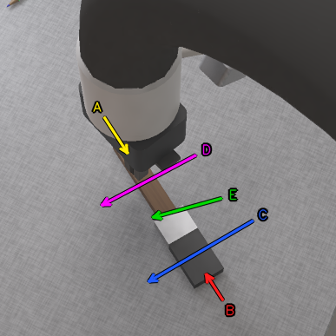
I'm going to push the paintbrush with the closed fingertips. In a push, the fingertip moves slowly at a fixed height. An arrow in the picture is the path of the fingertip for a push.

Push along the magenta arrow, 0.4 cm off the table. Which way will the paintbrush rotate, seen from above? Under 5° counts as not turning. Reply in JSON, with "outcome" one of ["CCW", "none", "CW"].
{"outcome": "CCW"}
